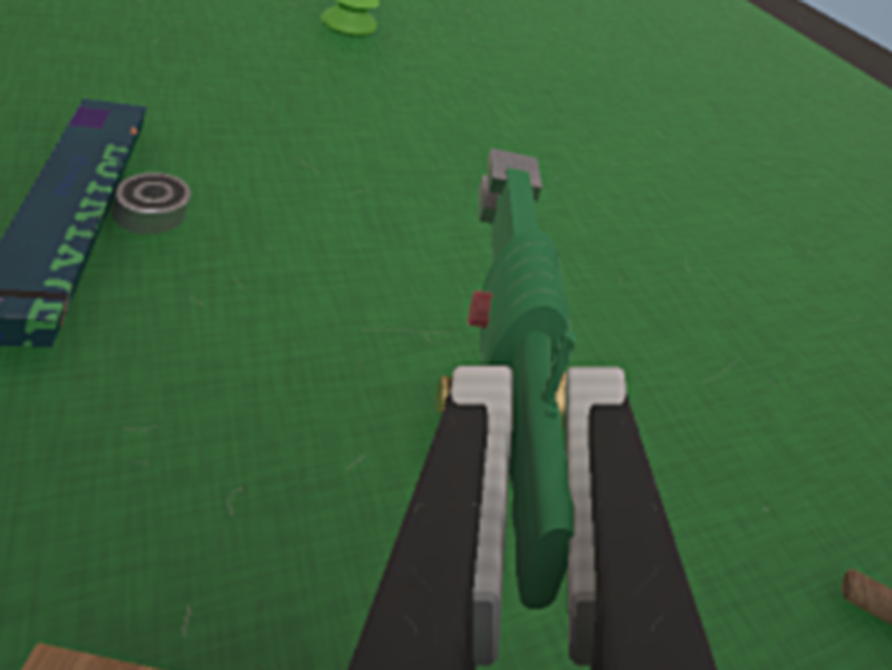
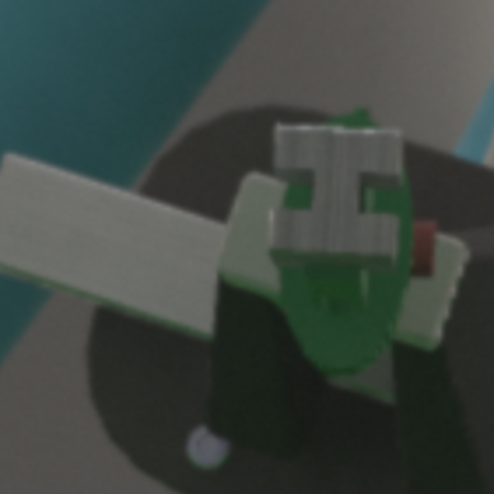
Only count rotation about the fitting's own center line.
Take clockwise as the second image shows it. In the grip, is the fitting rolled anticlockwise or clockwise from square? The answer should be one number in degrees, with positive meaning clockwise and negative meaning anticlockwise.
-15.6

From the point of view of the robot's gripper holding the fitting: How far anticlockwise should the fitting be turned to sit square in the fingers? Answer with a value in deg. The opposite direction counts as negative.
15.6
